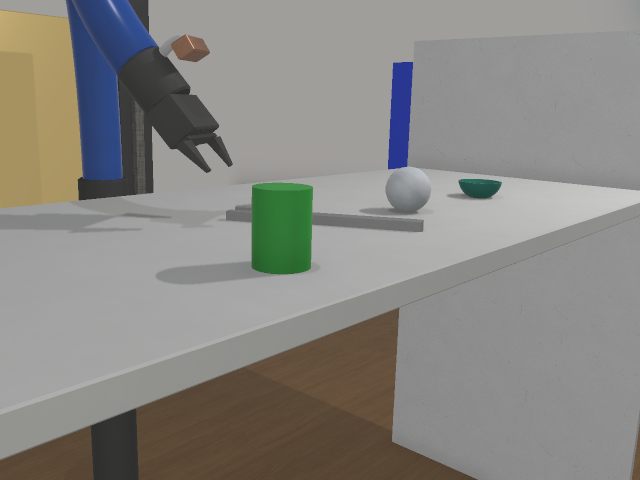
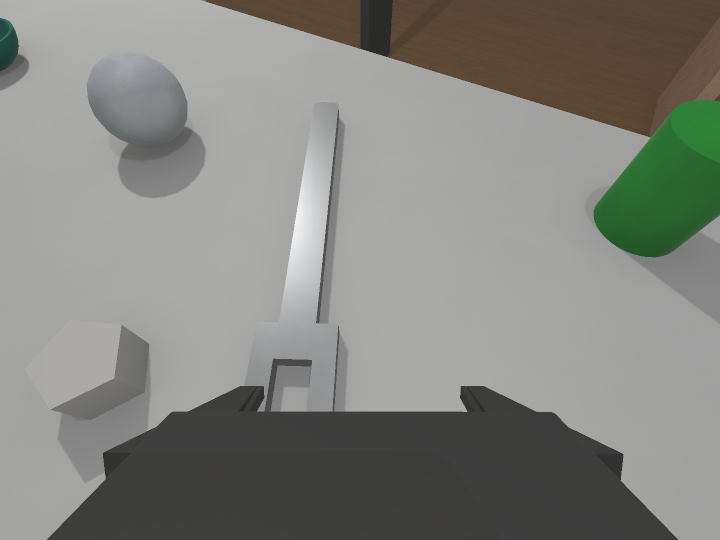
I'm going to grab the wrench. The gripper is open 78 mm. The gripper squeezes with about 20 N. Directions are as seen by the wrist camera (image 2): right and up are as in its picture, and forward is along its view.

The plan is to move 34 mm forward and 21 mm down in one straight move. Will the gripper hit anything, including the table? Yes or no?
No

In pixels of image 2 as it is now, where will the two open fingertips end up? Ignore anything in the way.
(283, 410) and (441, 410)

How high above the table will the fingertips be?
36 mm

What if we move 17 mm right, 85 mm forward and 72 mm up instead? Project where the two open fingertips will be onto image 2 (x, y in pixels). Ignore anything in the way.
(327, 232) and (450, 232)

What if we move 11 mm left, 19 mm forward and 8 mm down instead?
(251, 393) and (424, 394)

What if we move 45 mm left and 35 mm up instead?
(151, 303) and (346, 303)

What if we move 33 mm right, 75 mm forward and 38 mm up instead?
(351, 288) and (480, 288)
